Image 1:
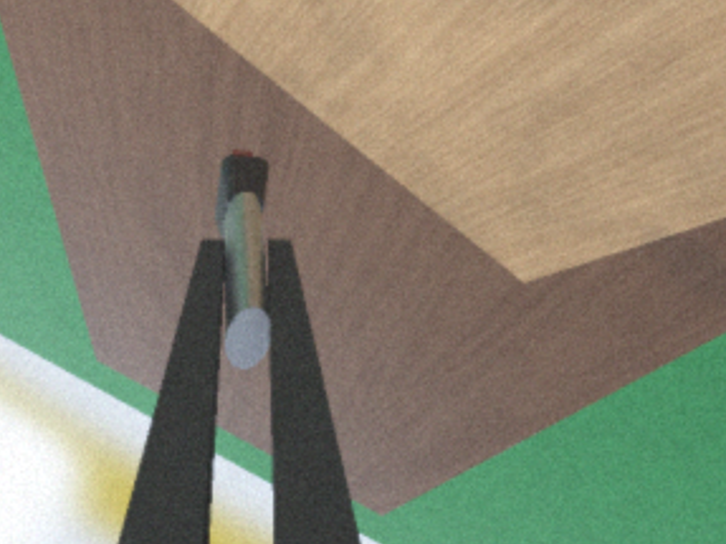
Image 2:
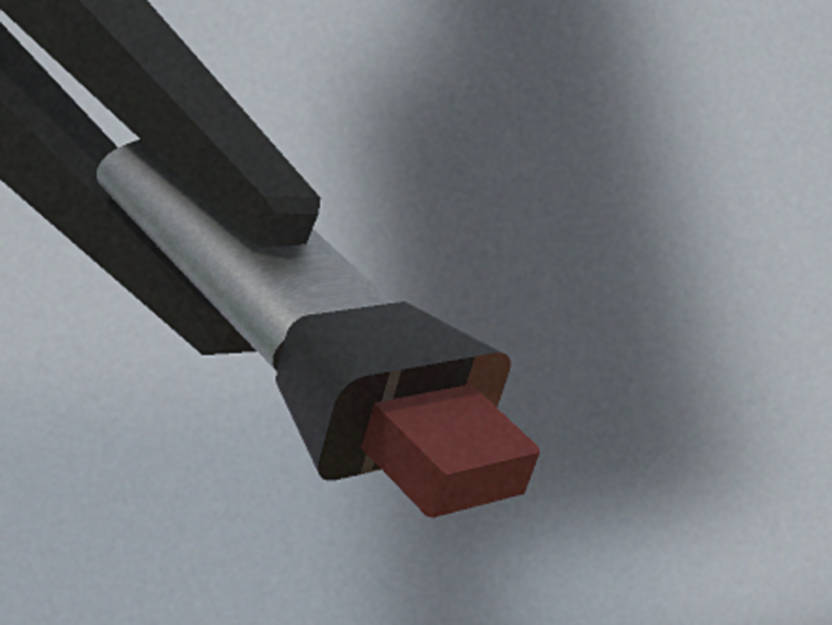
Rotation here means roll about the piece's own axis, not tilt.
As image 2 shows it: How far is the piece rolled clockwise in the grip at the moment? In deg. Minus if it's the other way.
-8
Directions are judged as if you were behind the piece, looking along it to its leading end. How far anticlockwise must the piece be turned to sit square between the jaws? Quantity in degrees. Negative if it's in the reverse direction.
+8
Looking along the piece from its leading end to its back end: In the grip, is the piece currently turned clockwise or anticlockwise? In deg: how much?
anticlockwise, 8°
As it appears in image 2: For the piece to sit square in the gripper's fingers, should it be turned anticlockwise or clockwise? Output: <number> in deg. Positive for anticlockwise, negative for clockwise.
-8
